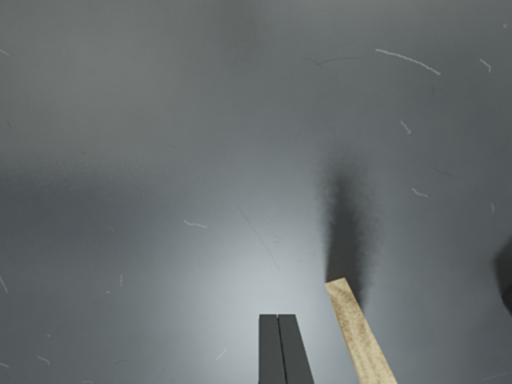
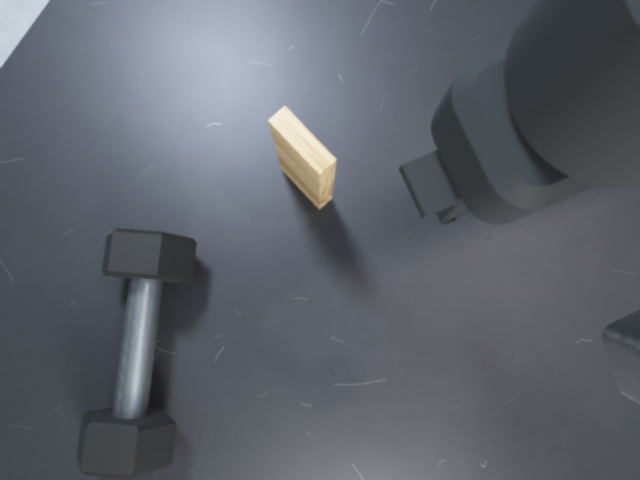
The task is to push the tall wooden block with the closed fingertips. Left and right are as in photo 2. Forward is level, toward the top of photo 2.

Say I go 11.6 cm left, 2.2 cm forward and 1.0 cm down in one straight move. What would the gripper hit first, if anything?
Nothing
